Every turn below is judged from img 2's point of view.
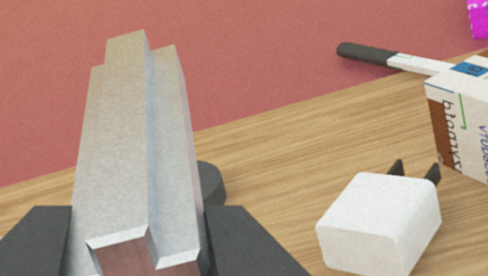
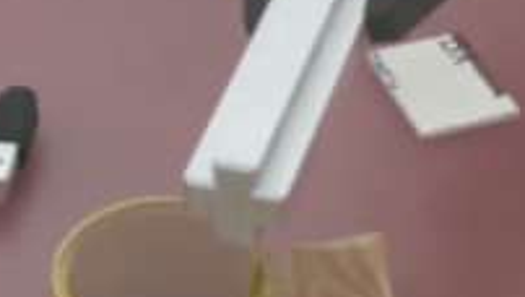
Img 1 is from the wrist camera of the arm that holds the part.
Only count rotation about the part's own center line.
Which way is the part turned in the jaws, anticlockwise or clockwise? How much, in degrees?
17 degrees clockwise
